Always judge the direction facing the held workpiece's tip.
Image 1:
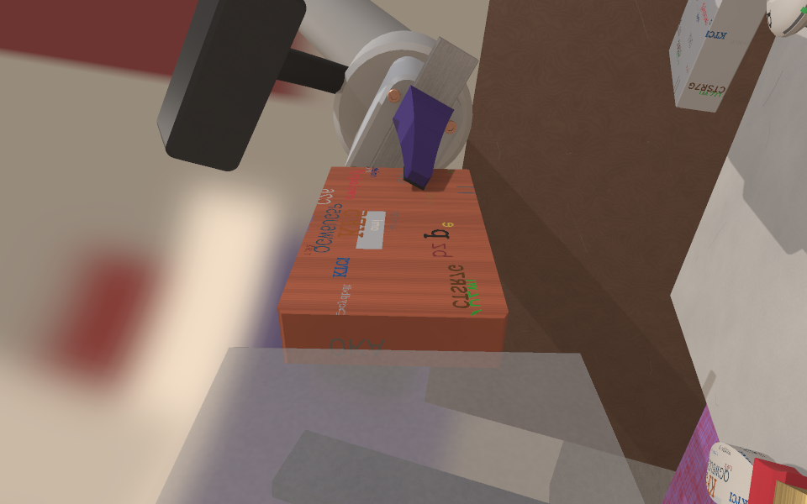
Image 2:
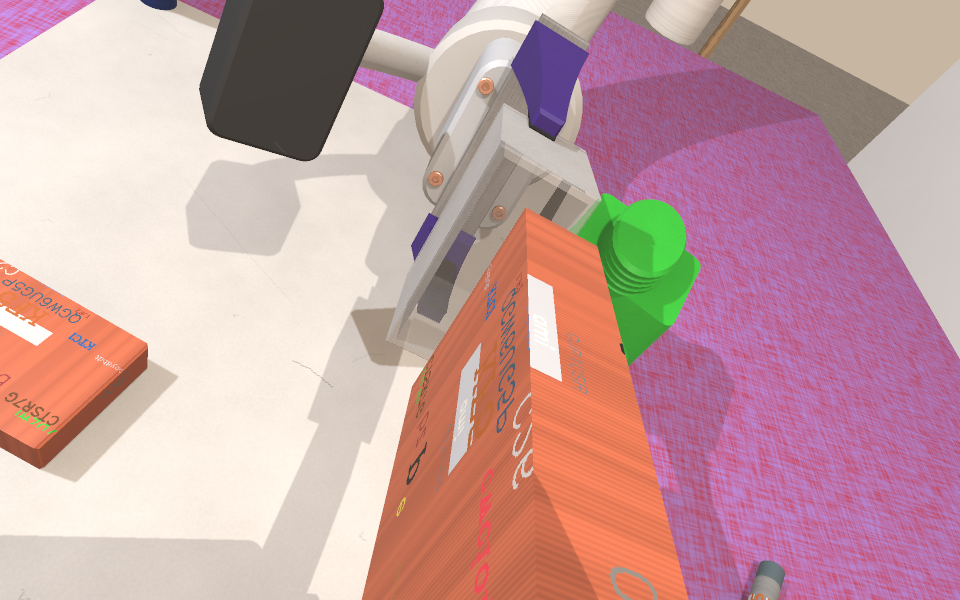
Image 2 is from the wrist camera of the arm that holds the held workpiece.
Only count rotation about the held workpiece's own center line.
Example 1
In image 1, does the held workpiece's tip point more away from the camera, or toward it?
Toward
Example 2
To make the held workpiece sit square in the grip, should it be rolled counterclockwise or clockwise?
Clockwise
